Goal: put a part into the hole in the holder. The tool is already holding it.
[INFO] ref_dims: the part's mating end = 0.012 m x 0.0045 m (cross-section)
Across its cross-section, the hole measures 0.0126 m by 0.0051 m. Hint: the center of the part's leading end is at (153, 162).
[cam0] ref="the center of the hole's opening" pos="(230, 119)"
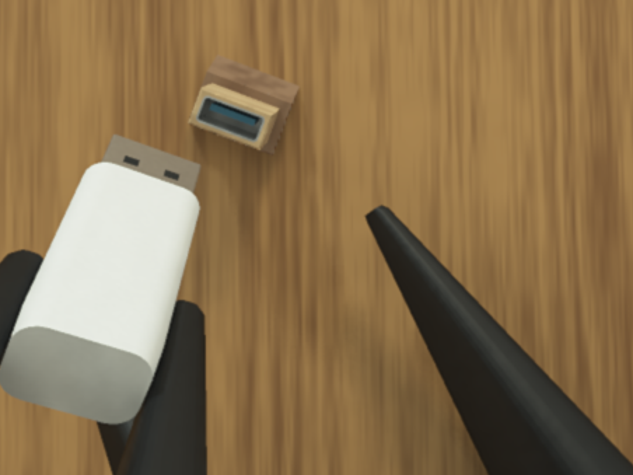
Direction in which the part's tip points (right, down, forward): [-0.14, -0.46, 0.88]
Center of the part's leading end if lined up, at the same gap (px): (154, 168)

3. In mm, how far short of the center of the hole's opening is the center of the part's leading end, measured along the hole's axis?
Hard to tell from nearly end-on: about 81 to 107 mm. A side view would help.
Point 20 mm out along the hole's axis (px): (218, 126)

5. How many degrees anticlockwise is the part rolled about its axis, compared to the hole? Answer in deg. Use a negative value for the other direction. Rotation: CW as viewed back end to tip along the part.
-2

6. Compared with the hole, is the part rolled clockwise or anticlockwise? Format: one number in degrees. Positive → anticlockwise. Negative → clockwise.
-2
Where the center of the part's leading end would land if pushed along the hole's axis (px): (229, 115)

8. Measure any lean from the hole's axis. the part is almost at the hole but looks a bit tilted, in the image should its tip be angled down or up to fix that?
its tip should be angled down.

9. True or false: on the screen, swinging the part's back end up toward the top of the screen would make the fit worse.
False
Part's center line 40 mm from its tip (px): (90, 335)

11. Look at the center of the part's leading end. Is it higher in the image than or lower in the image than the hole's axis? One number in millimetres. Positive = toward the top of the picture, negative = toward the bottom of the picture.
+0.8
